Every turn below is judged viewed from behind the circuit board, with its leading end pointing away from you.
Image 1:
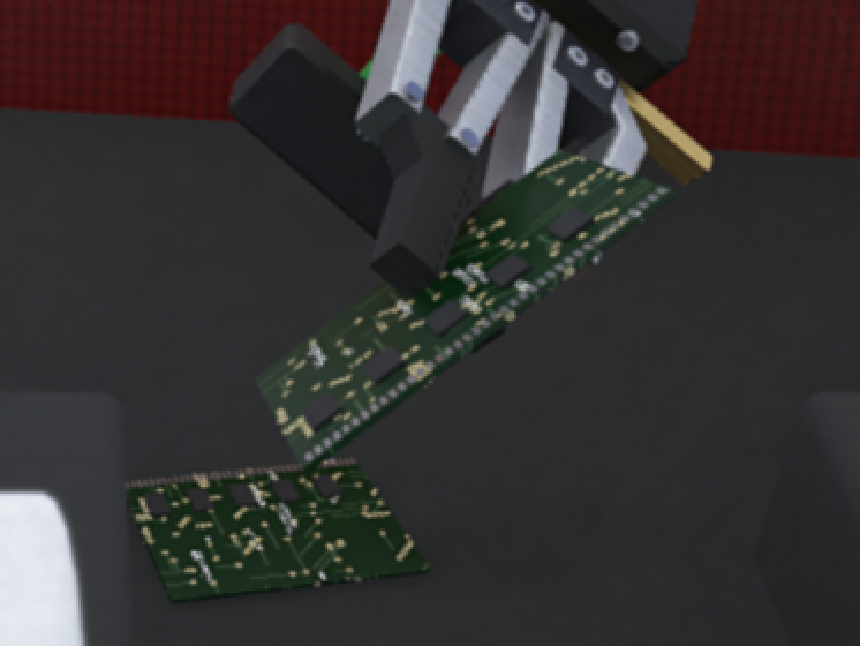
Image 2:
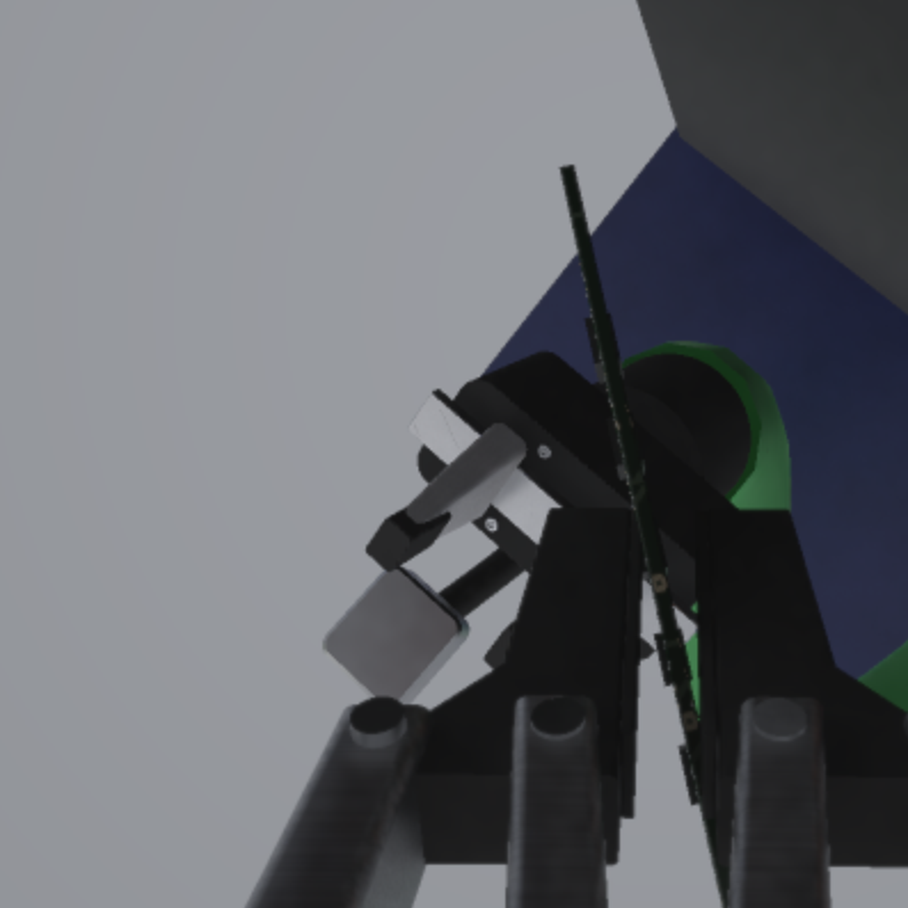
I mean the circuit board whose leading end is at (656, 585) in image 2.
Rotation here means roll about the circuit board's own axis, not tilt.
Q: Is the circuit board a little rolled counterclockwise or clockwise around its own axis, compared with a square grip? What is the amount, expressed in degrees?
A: 13 deg counterclockwise
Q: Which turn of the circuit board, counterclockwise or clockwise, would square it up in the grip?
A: Clockwise
